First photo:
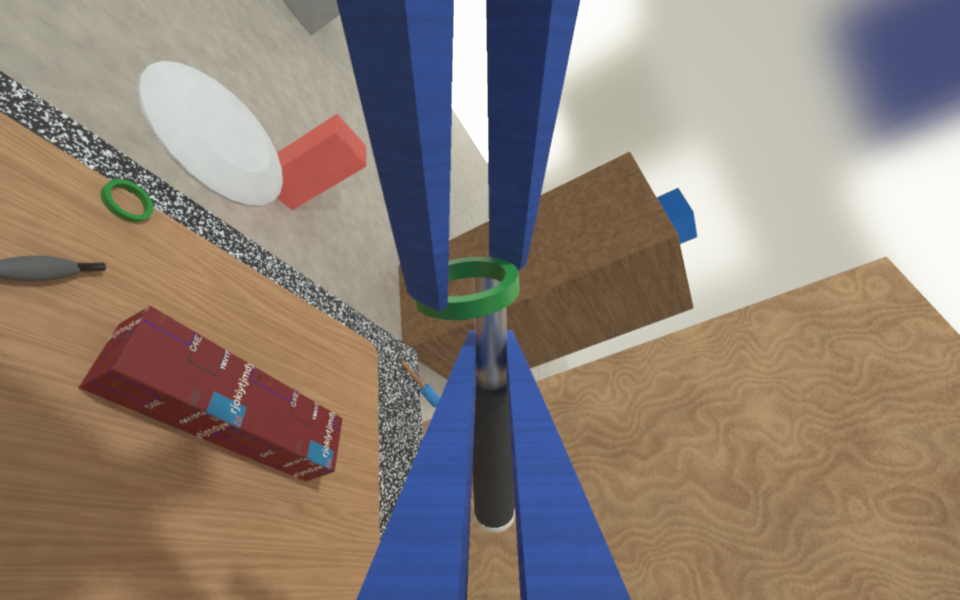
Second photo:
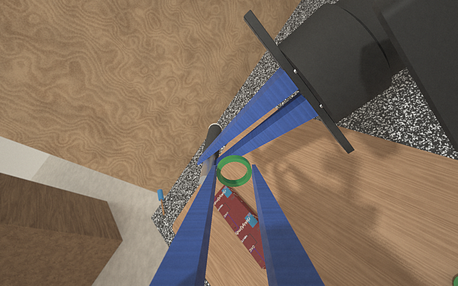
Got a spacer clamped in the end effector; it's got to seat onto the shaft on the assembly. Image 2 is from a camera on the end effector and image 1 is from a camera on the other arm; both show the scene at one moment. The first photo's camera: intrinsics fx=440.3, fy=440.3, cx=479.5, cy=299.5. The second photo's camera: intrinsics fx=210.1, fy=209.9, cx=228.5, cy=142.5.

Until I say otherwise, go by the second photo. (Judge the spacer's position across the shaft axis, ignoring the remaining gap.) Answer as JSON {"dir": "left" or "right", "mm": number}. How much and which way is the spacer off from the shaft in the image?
{"dir": "right", "mm": 21.5}

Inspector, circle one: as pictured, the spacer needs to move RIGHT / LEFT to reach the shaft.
Left

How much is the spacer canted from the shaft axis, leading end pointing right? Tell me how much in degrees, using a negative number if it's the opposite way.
-4

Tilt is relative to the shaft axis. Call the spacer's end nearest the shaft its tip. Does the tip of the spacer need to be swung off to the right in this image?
Yes.

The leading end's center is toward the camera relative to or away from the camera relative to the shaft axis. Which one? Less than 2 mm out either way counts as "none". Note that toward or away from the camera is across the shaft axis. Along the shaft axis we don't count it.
toward

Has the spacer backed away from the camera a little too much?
No

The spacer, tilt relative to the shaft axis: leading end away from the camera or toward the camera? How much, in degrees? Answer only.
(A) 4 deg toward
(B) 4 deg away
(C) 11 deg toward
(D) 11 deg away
A

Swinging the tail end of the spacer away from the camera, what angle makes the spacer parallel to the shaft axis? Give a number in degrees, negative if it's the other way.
-4

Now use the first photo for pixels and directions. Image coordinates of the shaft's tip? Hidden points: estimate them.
[489, 267]

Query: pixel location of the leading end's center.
[466, 294]

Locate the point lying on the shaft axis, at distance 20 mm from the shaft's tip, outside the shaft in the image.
[488, 203]

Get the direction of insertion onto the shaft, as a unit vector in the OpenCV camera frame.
[0.03, 0.89, 0.45]

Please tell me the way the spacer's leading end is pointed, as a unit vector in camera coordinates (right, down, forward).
[0.12, 0.89, 0.45]

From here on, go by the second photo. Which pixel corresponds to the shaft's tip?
[205, 180]

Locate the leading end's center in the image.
[233, 169]

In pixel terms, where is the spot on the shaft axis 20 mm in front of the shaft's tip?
[202, 197]

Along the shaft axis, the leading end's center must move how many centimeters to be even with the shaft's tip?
0.35 cm

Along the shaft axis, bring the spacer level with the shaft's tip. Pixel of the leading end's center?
[233, 167]

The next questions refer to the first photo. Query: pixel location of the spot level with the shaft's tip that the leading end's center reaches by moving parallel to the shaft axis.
[467, 306]
